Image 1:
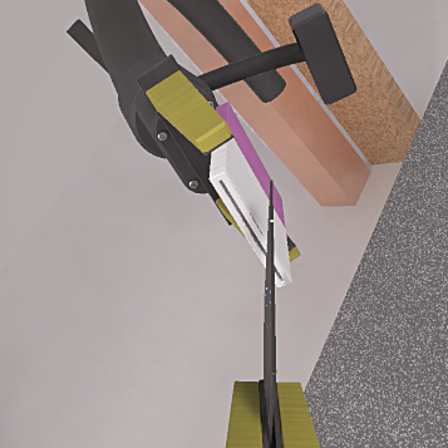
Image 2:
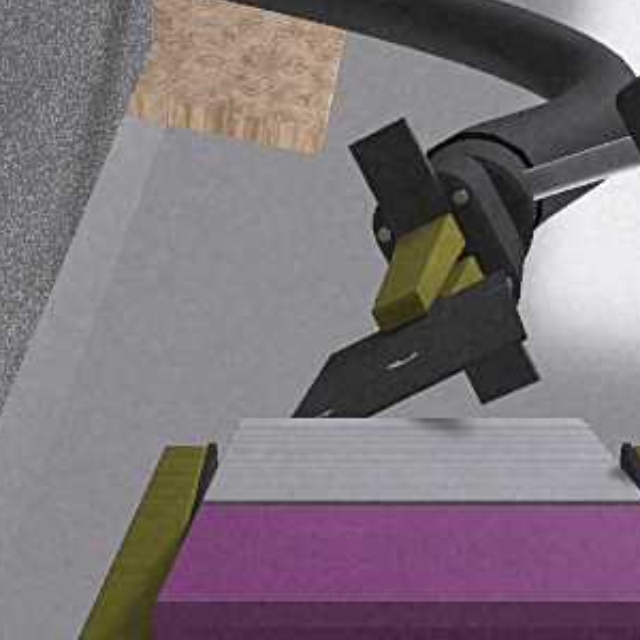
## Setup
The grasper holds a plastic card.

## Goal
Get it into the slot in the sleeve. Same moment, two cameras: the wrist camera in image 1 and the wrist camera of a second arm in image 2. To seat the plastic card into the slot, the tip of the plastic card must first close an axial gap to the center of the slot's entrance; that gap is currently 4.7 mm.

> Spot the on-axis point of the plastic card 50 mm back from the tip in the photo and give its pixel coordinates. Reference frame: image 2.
(408, 342)
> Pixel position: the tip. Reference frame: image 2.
(392, 403)
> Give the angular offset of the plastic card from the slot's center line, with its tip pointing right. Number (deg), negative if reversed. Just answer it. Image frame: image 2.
-6
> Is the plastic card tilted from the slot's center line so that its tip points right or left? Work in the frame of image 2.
left
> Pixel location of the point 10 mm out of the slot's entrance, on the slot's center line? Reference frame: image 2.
(407, 419)
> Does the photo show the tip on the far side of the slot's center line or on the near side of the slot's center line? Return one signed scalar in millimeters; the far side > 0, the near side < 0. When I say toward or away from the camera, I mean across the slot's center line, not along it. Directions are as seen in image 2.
-4.8
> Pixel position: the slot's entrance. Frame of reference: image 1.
(253, 235)
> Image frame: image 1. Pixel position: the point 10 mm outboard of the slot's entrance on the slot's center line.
(254, 252)
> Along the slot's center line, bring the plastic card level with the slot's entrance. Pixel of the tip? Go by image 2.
(393, 411)
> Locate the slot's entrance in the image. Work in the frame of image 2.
(410, 436)
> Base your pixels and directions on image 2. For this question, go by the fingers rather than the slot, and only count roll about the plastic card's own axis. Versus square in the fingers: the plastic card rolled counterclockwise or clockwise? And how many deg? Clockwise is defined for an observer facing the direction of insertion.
0°
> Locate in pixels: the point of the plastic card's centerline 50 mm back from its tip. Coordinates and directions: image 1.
(268, 341)
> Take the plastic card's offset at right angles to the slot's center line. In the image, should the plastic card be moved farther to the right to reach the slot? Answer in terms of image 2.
Yes
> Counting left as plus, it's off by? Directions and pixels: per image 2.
2.3 mm
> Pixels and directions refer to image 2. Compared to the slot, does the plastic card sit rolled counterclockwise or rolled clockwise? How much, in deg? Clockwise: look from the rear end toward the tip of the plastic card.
clockwise, 27°
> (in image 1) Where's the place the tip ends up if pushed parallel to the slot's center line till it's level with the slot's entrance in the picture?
(267, 236)
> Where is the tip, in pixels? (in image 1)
(268, 244)
